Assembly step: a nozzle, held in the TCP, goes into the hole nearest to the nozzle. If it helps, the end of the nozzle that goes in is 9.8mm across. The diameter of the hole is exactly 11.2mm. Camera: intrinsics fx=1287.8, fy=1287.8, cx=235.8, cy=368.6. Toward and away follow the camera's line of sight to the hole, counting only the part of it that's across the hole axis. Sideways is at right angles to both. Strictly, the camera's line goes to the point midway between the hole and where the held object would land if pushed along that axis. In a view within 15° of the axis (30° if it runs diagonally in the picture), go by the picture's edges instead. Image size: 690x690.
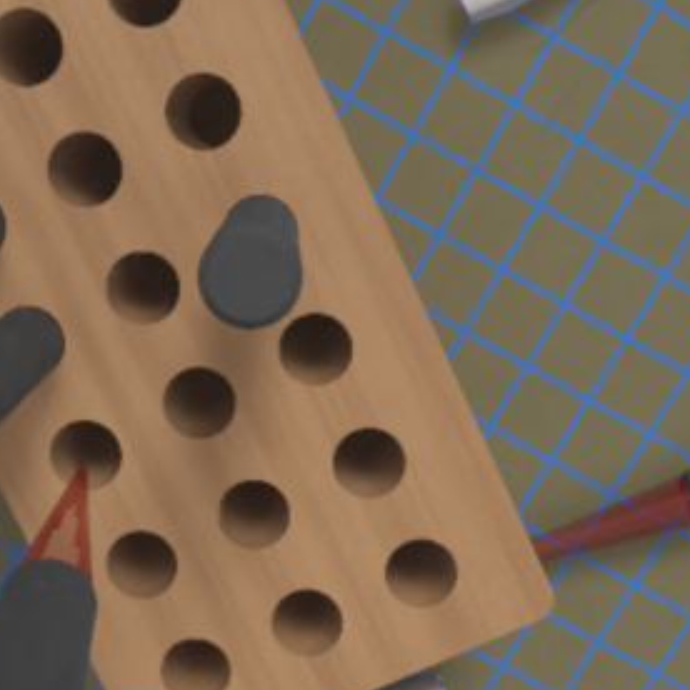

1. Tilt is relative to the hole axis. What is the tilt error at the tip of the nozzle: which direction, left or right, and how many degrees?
Left, 5°

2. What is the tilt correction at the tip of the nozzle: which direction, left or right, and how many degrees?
Right, 5°

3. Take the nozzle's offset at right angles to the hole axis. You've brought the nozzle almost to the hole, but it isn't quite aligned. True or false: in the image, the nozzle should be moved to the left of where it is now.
True

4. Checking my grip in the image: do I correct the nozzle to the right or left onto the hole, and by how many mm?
Left, 0.9 mm
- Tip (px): [81, 475]
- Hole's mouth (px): [85, 455]
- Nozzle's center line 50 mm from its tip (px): [44, 615]
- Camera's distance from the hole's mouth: 19.8 cm
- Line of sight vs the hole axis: 17 degrees
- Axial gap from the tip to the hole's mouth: 10.0 mm
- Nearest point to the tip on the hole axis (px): [75, 472]
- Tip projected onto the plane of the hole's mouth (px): [91, 458]
